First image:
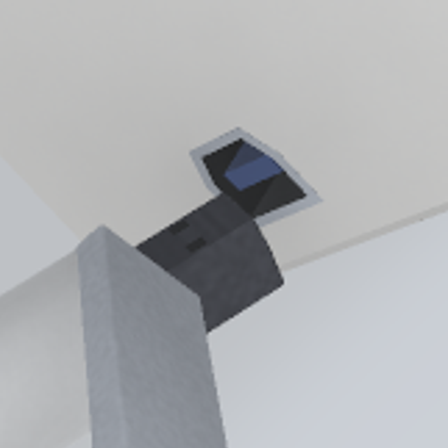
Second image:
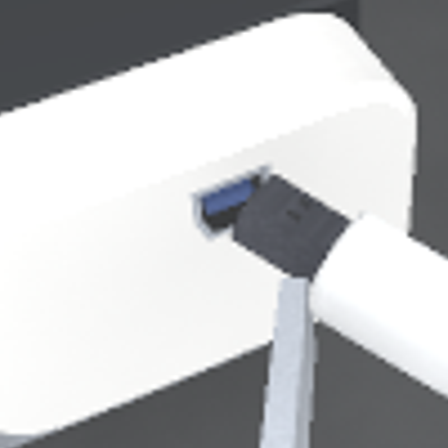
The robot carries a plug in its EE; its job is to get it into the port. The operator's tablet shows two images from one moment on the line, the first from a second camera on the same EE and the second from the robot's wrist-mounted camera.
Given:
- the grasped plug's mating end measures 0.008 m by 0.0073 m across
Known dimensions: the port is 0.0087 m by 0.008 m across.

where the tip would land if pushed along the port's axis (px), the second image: (235, 186)
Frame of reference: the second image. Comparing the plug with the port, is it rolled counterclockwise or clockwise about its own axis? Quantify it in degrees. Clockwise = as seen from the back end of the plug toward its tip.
clockwise, 26°
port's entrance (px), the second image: (232, 205)
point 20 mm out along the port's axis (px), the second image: (307, 318)
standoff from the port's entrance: 3.9 mm
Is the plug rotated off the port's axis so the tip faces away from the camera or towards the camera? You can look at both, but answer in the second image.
towards
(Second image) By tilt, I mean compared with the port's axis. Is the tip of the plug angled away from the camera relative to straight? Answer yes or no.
no
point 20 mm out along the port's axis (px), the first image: (154, 330)
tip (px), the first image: (252, 233)
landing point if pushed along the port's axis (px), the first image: (269, 205)
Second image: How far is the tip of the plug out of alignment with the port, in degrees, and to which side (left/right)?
24 degrees, left
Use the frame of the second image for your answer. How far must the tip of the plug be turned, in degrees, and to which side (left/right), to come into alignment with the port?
24 degrees, right
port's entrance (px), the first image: (249, 178)
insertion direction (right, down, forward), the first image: [0.51, -0.53, 0.68]
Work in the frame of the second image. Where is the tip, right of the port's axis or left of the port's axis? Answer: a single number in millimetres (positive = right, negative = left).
1.6
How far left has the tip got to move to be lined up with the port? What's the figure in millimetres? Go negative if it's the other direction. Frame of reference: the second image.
1.6
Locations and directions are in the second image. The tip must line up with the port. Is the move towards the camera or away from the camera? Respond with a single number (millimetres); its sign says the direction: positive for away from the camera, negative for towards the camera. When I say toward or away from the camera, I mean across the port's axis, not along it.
3.0
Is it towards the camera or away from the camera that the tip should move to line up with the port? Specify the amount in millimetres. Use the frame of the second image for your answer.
away, 3.0 mm
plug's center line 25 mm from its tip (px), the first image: (22, 377)
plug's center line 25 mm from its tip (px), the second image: (424, 314)
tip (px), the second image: (249, 207)
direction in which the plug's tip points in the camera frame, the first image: [0.86, -0.48, 0.20]
